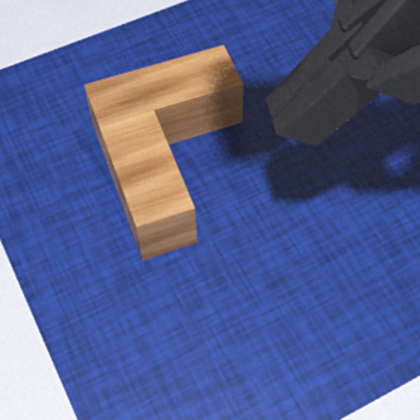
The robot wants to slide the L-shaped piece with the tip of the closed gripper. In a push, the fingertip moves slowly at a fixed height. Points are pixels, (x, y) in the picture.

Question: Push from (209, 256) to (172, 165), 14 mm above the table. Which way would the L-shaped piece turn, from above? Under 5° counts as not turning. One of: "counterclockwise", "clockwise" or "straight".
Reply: straight
